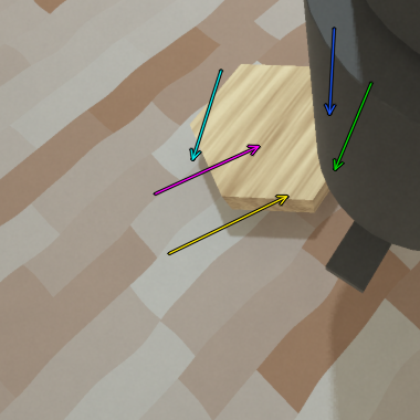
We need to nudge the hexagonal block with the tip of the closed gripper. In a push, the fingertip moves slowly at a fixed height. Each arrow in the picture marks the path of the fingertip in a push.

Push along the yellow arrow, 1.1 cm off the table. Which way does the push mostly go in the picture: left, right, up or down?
right

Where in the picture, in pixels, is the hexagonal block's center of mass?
(277, 137)

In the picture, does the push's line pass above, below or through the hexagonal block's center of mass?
Below it

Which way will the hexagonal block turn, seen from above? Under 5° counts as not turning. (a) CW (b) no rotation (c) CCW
c
